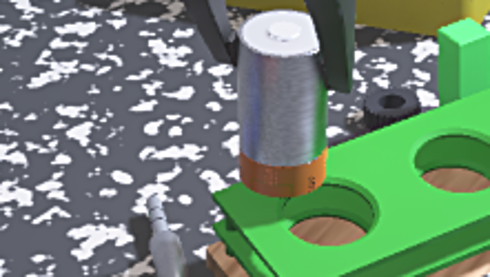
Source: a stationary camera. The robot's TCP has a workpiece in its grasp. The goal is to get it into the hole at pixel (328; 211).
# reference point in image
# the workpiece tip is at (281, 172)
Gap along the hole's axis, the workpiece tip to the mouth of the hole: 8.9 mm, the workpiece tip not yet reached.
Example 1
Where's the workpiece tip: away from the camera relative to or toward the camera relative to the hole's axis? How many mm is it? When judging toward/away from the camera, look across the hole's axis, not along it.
Away, 10.9 mm
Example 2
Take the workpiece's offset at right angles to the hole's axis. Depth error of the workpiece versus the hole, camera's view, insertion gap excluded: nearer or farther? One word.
farther
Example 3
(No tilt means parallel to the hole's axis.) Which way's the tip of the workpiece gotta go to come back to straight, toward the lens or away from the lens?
Away
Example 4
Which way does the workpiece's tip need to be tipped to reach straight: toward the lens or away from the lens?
Away from the lens, by 6.3°.
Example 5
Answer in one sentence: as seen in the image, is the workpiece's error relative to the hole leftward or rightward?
Its error is leftward.
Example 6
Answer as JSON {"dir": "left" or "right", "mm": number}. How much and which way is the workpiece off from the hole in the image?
{"dir": "left", "mm": 17.7}
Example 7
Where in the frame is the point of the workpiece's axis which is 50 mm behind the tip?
(283, 59)
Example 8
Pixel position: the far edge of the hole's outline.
(328, 180)
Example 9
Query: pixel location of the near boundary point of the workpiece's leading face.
(280, 198)
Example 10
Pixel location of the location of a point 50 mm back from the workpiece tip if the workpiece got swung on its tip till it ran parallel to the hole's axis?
(283, 67)
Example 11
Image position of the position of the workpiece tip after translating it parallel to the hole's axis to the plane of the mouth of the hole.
(281, 190)
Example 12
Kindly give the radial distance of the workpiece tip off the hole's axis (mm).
20.8 mm
